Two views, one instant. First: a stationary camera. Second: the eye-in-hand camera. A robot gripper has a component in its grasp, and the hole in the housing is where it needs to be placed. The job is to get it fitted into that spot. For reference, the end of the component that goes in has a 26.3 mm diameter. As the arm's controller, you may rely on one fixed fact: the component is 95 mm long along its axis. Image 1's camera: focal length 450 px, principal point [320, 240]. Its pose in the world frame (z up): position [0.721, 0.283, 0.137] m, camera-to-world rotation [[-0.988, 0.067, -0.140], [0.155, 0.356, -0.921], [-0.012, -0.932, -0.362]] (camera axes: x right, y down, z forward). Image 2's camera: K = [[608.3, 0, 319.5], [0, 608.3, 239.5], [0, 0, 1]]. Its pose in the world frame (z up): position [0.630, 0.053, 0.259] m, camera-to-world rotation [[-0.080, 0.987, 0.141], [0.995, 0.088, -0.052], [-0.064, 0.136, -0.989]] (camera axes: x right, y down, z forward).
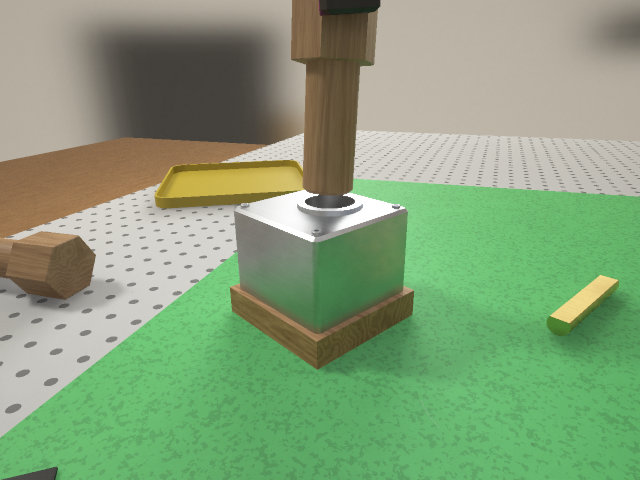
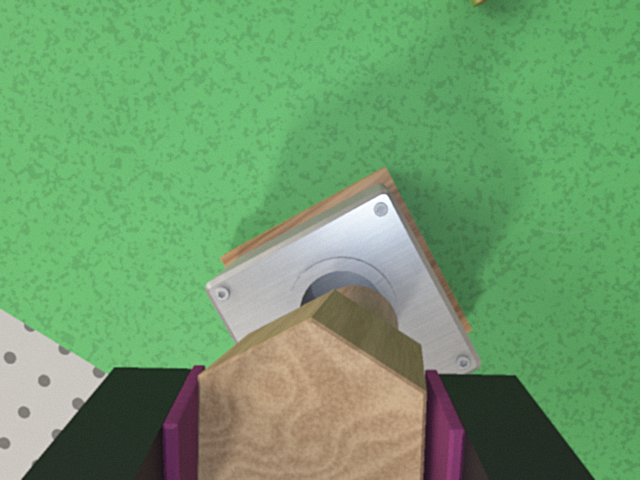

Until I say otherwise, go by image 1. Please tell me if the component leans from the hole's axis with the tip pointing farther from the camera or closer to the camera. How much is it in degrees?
Closer, 5°
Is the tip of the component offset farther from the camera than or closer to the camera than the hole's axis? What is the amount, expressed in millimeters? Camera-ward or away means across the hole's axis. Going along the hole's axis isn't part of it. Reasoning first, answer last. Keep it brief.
Image 1: tip at [327, 191], hole at [330, 201]
Image 2: tip at [356, 326], hole at [342, 312]
Let g be the gap along the axis, d the offset away from image 1's camera, and s the offset to the right in image 1
s ≈ -1.3 mm
In image 1 it looks 5.0 mm out along the axis: 0.96 g + 0.28 d = 5.0
In image 2 it looks 4.8 mm across the axis (right is positive): -0.99 d + 0.15 s = 4.8
Solving: g = 6.7 mm, d = -5.0 mm
=> Closer, 5.0 mm
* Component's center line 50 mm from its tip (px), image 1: [332, 91]
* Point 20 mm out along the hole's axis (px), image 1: [329, 164]
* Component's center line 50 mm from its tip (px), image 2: [338, 370]
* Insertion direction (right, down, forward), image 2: [0.06, -0.14, 0.99]
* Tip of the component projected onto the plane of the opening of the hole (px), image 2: [356, 320]
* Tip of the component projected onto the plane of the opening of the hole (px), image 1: [327, 203]
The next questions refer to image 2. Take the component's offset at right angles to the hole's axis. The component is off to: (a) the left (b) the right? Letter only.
b
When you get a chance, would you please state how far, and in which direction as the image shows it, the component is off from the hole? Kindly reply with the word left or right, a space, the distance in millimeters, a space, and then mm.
right 4.7 mm
